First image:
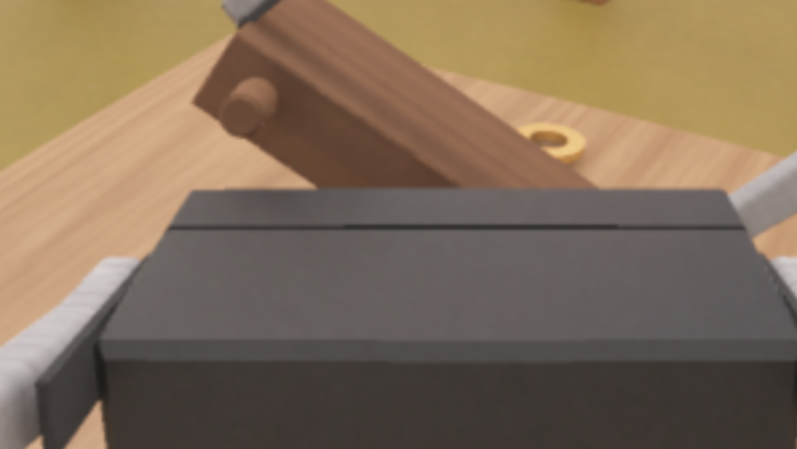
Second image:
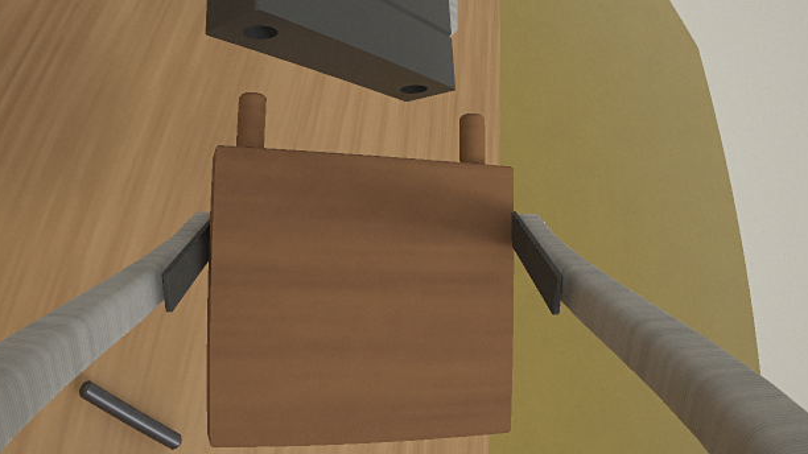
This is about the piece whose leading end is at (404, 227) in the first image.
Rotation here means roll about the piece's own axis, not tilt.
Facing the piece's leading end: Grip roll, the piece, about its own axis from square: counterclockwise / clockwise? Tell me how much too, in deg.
counterclockwise, 17.3 deg
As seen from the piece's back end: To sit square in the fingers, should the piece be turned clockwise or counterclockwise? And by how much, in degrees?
counterclockwise, 17.3 deg
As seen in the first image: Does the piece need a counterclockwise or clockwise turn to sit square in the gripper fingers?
clockwise
